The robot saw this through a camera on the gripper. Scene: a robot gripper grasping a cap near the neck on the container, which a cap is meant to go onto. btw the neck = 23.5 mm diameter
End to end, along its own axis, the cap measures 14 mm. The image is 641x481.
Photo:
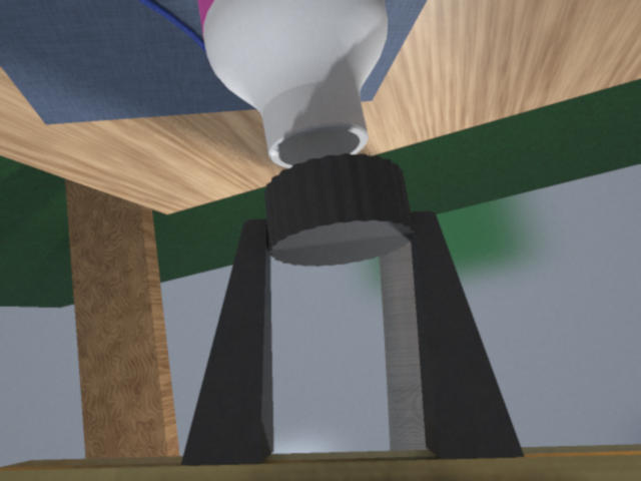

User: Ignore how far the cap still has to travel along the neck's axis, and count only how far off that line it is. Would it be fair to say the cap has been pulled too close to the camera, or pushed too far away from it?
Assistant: pulled
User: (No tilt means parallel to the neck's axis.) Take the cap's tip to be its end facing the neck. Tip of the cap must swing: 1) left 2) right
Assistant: 1
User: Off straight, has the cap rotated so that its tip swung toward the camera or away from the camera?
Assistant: Away from the camera
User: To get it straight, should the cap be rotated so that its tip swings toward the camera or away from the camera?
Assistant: Toward the camera
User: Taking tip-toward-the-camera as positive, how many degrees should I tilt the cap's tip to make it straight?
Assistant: 5 degrees
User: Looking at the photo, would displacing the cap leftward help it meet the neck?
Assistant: Yes
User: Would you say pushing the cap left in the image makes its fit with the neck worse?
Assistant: No
